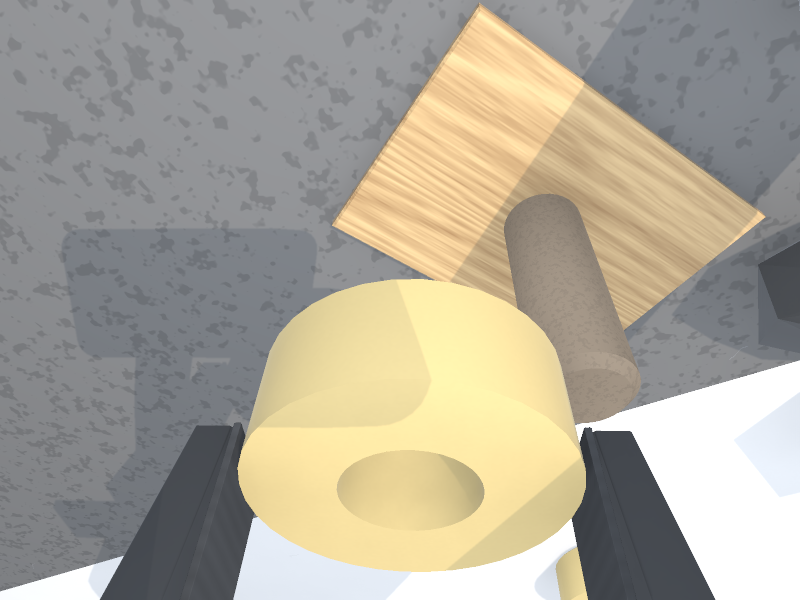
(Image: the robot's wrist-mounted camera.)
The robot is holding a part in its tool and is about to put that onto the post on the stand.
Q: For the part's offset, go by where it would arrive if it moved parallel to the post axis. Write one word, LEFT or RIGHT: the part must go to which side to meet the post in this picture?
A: RIGHT

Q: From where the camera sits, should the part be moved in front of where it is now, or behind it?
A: behind
